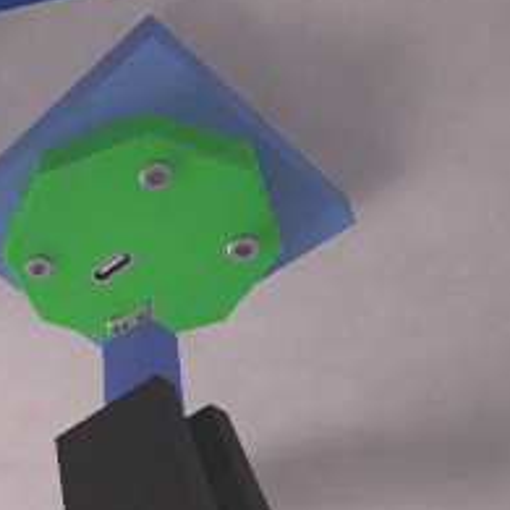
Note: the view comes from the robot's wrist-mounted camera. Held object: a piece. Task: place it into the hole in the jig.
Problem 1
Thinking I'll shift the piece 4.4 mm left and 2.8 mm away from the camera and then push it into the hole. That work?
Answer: No. Swing the piece's rear end 6° towards the camera, pivoting on its tip. Then make that move, and guide it straight in.
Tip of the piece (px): (136, 311)
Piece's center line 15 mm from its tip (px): (141, 375)
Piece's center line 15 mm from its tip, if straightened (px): (140, 369)
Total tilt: 6°
